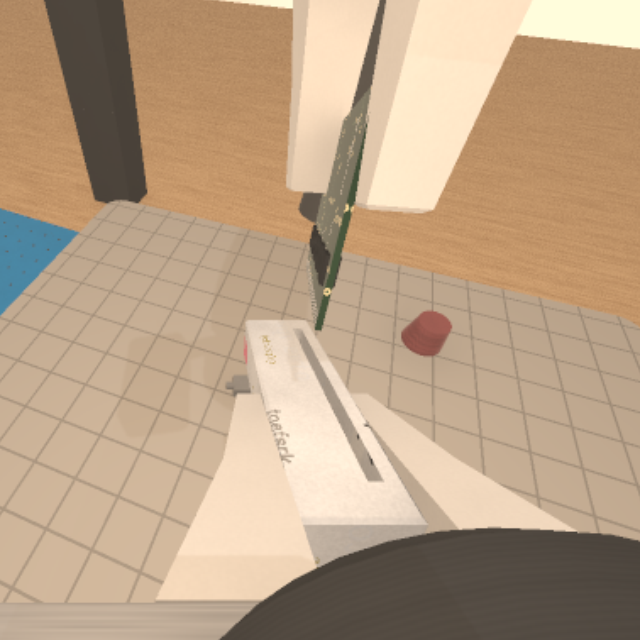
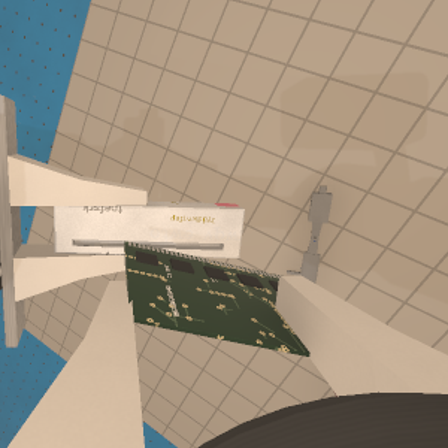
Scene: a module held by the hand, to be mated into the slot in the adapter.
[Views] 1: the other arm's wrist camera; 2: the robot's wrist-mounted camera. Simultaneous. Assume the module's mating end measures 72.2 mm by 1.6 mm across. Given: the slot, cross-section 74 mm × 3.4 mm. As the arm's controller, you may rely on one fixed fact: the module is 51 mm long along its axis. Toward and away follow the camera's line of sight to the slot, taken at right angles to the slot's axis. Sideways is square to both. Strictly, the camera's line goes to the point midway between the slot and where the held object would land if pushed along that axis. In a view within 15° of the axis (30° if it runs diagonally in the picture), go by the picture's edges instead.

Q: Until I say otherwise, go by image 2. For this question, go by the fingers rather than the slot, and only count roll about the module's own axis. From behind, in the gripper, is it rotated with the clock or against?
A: with
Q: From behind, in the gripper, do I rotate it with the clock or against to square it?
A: against
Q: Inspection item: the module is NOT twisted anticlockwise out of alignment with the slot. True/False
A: True
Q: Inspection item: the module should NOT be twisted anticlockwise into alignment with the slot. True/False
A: False
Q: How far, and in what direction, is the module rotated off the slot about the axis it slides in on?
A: 12 degrees clockwise
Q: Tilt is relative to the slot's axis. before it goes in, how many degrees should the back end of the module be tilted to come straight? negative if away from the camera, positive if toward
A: +7°
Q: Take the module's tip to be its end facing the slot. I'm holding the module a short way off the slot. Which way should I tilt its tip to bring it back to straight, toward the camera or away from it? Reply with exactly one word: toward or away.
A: away
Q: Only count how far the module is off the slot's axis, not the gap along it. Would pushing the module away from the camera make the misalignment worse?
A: Yes
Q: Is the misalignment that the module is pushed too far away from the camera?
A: Yes
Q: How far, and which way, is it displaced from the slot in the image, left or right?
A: 21.1 mm right
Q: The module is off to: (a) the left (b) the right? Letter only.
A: b
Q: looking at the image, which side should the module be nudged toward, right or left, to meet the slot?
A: left
